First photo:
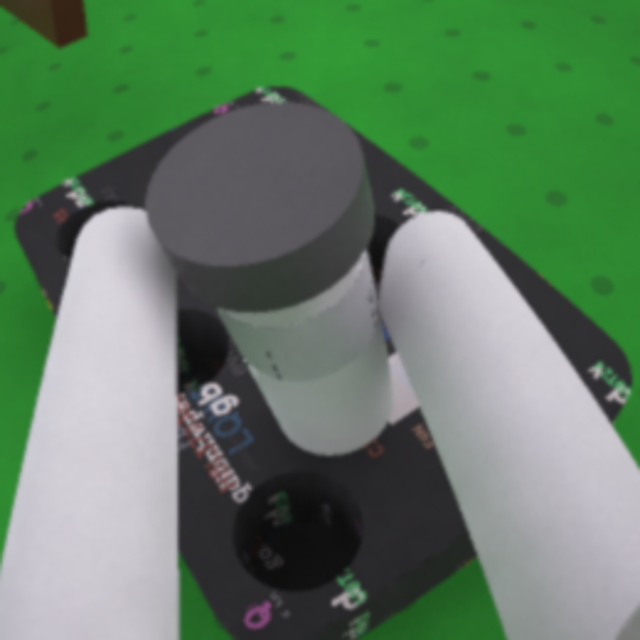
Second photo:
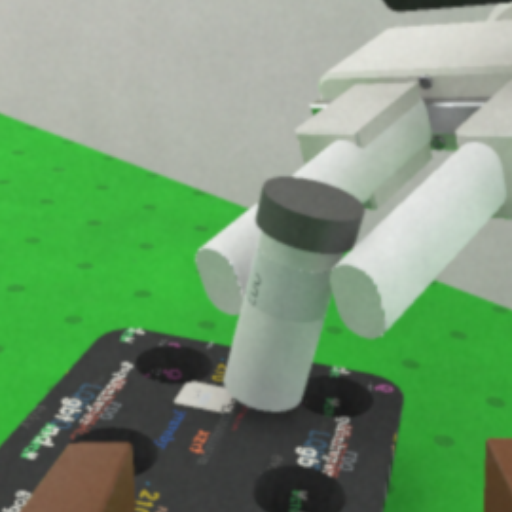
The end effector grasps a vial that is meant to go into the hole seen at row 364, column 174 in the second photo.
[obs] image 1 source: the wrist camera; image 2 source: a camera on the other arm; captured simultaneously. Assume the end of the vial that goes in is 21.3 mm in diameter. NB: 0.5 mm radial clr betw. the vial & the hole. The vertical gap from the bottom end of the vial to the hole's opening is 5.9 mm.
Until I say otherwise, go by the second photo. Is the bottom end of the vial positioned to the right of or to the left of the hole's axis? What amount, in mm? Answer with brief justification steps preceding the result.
Leading end at (262, 390), hole at (174, 364)
Gap along the axis ≈ 5.9 mm
Pushed straight in, it lands at (260, 409)
Its miss has a component of 89.2 px to the right
Scale that way ≈ 3.6 px/mm
Offset = 89.2 / 3.6 = 24.8 mm
Final answer: 24.8 mm right
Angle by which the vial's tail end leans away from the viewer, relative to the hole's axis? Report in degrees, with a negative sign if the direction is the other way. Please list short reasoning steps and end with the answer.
If it were straight, the vial would be seen about 59° from end-on
It's seen about 58° from end-on
Its tail end leans 59 - 58 = 1° toward the viewer, so its leading end points away from the viewer
Final answer: -1
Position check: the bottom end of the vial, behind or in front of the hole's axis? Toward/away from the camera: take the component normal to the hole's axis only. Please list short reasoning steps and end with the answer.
The second photo: leading end at (262, 390), hole at (174, 364)
The first photo: leading end at (335, 401), hole at (505, 389)
Let g be the gap along the axis, d the offset away from the second photo's camera, and s the offset to the right in the second photo
s ≈ 24.8 mm
In the second photo it looks -6.0 mm out along the axis: 0.87 g + 0.49 d - 0.03 s = -6.0
In the first photo it looks -28.2 mm across the axis (right is positive): 0.94 d - 0.33 s = -28.2
Solving: g = 6.0 mm, d = -21.3 mm
Final answer: In front
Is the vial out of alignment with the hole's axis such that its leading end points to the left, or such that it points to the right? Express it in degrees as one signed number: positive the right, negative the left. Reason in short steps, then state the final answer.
Leading end at (262, 390)
50 mm back along its center line: (307, 221)
If it were straight, that would be at (279, 215)
The difference has a component of 28.1 px to the right
At about 4.08 px/mm, that's 28.1 / 4.08 = 6.9 mm
Its tail end leans asin(6.9 / 50) = 8° that way, so its leading end points to the left
Final answer: -8
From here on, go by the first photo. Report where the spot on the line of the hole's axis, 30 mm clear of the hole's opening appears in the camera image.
(532, 282)
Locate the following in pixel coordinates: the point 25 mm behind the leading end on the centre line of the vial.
(308, 325)
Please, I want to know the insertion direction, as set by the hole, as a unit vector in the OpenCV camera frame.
[0.24, 0.64, 0.73]
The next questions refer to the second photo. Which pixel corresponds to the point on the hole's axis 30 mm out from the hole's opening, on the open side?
(179, 268)
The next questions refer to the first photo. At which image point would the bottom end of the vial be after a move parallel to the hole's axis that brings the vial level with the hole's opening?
(336, 418)
